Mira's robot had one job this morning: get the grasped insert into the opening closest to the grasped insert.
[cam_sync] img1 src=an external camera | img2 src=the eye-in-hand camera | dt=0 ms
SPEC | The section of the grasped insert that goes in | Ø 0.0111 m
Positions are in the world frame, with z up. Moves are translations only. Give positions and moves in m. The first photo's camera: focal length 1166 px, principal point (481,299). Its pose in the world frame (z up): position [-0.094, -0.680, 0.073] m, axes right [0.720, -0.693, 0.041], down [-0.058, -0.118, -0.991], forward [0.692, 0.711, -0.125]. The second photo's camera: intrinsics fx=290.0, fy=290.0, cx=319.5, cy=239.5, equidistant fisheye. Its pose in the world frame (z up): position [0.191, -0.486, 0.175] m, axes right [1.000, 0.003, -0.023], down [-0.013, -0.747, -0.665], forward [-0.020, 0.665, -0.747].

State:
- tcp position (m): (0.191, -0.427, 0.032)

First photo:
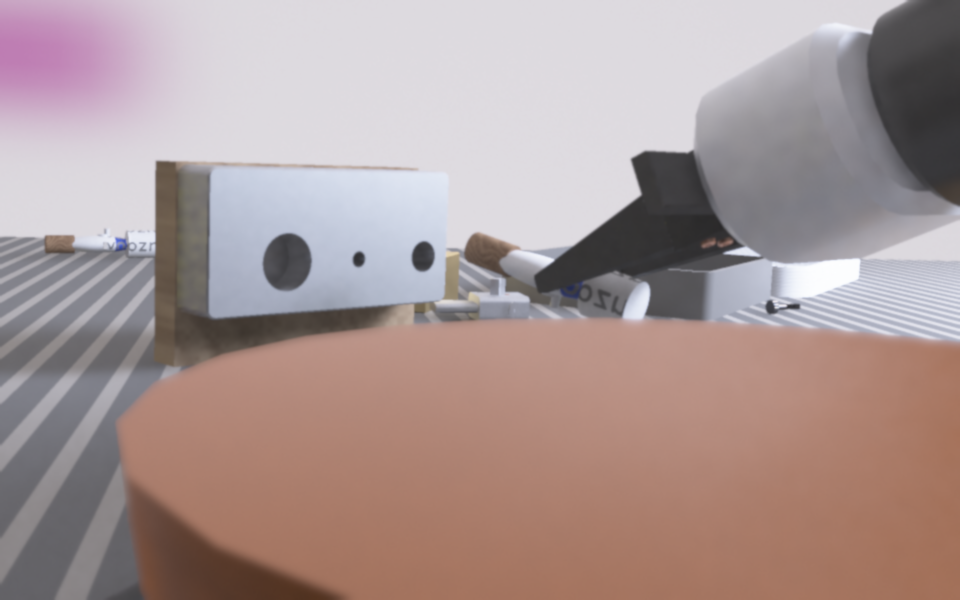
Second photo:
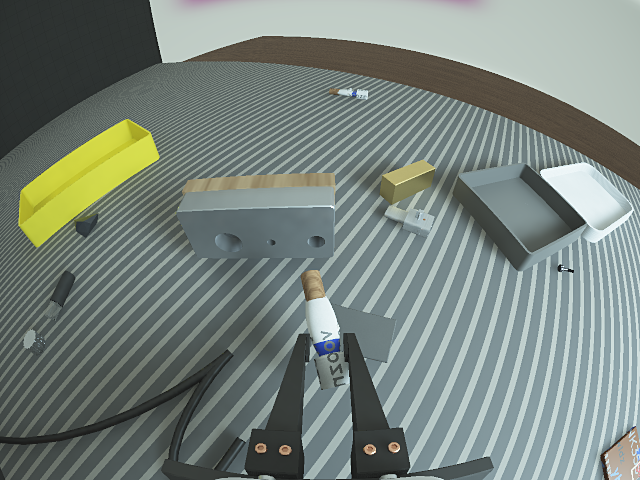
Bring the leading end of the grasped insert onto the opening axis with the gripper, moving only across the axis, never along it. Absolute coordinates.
(0.194, -0.427, 0.026)
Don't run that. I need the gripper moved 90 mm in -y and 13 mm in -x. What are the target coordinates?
(0.178, -0.517, 0.032)
